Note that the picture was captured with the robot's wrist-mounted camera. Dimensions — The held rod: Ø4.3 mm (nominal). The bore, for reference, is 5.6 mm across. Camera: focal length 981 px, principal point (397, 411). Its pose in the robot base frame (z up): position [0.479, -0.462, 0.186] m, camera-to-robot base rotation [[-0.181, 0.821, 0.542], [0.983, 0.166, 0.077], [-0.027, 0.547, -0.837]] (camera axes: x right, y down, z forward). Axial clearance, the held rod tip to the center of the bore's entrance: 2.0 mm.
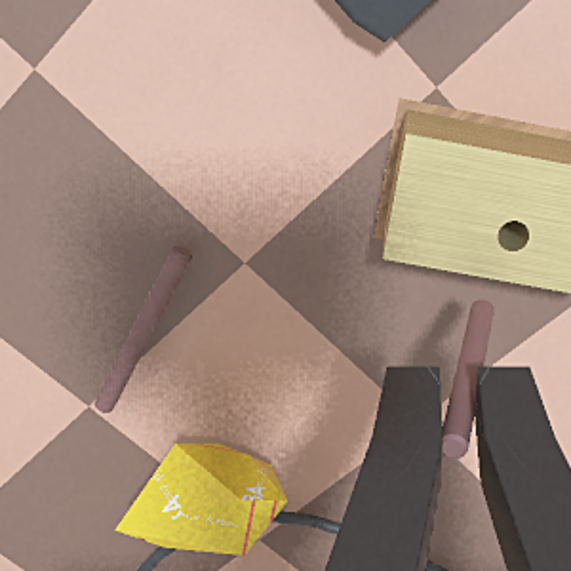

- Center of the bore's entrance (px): (513, 236)
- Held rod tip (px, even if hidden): (482, 308)
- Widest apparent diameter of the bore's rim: 32 px
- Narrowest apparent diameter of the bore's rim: 30 px
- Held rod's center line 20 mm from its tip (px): (471, 363)
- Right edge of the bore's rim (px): (528, 232)
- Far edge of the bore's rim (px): (516, 250)
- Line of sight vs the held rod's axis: 27°
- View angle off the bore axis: 19°
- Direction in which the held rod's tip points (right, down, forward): [0.17, -0.54, 0.83]
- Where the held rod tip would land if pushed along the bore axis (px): (481, 304)

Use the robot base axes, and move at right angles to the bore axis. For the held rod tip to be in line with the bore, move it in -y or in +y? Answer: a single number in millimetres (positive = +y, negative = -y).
2.6

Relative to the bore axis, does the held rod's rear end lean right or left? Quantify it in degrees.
10° left

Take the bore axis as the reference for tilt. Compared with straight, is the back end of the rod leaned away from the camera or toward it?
Away from the camera

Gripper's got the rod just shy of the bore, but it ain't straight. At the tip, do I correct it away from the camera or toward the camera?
Away

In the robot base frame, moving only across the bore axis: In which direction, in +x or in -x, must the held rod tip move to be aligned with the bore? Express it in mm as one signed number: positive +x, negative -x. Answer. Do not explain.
-13.7

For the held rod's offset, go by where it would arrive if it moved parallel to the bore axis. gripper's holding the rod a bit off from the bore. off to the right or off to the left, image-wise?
to the left

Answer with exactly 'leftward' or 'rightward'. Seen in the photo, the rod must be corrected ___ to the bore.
rightward

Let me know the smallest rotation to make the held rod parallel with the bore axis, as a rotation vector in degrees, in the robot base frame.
[-8, -7, -1]

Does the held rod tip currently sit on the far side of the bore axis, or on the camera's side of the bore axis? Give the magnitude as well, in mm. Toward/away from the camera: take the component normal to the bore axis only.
11.2 mm to the far side

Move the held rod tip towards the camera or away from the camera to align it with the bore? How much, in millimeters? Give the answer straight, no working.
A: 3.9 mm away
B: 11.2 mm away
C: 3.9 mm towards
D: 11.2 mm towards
D

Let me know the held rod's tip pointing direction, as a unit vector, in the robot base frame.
[-0.02, 0.14, -0.99]

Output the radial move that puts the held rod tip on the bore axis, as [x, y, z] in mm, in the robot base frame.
[-13.7, 2.6, -1.3]
